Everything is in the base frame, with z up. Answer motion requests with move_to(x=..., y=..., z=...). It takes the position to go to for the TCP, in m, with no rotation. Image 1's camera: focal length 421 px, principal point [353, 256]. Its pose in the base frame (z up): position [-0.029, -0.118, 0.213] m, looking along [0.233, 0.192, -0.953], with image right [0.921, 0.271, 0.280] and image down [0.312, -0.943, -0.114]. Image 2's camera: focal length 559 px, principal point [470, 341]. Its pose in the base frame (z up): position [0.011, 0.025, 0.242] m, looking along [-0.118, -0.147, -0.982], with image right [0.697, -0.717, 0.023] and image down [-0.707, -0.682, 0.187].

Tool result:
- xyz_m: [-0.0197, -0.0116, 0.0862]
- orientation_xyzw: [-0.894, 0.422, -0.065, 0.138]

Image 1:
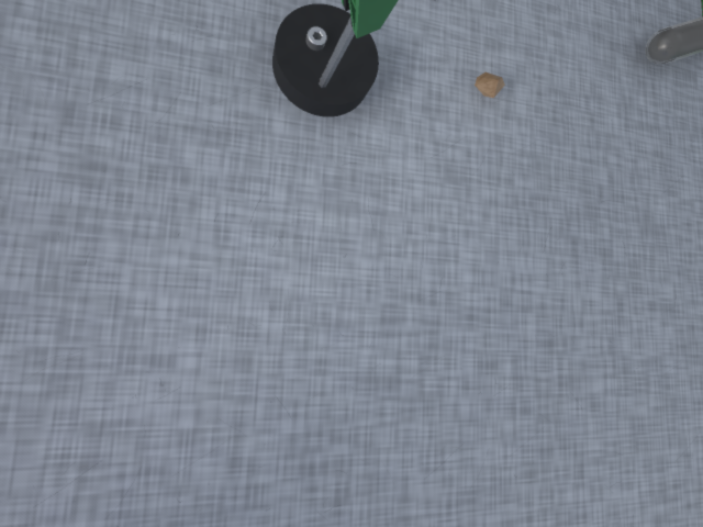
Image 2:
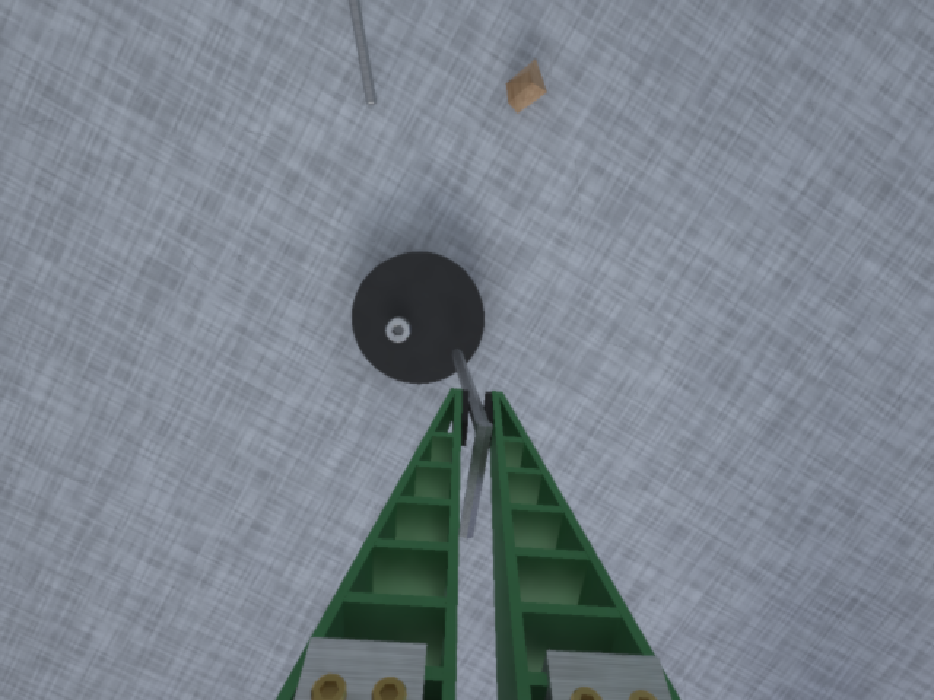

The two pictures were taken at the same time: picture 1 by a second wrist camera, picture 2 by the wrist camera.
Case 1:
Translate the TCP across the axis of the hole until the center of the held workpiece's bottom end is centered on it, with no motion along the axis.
move_to(x=-0.0291, y=0.0111, z=0.0862)
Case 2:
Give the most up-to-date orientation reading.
[-0.894, 0.422, -0.065, 0.138]
